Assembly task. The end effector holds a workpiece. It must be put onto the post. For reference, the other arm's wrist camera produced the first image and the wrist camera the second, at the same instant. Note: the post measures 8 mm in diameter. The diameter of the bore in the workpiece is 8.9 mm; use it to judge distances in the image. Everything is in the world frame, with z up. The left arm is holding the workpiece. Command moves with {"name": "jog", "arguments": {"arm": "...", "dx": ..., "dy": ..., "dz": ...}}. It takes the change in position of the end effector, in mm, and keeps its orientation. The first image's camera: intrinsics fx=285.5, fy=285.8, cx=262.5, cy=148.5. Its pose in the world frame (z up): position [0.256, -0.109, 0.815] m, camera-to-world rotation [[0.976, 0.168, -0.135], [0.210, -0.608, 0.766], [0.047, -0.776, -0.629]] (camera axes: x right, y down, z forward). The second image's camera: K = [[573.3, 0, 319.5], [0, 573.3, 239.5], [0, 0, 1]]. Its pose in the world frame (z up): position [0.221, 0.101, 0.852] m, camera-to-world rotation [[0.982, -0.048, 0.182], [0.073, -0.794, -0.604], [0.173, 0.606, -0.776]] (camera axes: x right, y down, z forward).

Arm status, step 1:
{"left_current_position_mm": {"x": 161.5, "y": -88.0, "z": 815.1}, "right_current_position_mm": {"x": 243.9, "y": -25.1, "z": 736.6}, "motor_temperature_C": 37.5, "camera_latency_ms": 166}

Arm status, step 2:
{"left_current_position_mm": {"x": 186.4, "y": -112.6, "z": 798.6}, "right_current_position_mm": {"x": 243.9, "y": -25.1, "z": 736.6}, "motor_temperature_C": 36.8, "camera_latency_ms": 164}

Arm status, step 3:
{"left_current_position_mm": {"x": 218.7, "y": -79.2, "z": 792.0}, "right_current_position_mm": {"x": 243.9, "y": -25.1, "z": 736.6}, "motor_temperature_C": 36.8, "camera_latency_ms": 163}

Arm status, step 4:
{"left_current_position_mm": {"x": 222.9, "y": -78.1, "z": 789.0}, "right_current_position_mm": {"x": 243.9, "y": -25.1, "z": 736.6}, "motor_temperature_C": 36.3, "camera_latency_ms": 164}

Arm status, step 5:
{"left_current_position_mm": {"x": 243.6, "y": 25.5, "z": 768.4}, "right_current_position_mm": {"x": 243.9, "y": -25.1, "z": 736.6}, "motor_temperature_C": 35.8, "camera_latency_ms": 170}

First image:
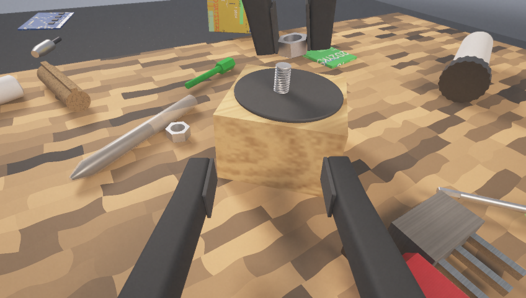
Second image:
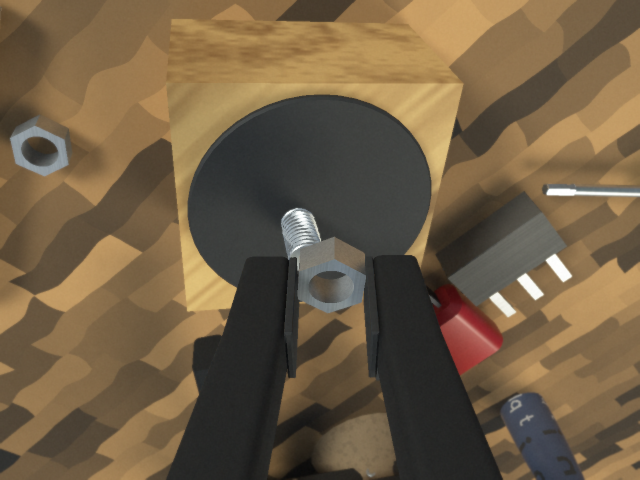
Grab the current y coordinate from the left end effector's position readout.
25.5 mm
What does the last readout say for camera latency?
170 ms
